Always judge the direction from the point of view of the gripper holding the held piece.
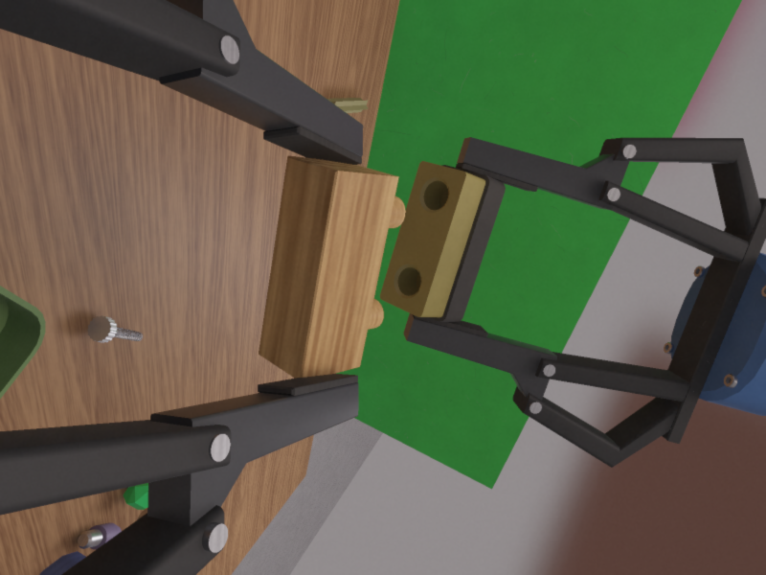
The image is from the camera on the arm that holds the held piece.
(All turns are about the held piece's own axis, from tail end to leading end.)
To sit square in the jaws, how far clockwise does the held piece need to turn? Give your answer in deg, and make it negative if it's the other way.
-20
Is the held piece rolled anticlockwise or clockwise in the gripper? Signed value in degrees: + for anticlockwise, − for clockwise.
-20
